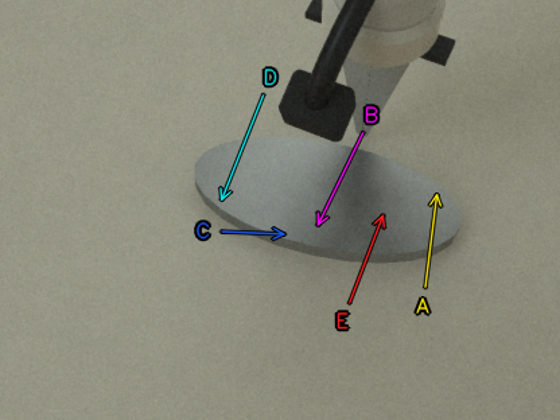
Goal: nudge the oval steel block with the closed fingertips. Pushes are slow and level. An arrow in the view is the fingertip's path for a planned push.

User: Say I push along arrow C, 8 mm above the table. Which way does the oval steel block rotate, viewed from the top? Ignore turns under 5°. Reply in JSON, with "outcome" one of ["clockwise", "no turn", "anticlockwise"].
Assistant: {"outcome": "no turn"}
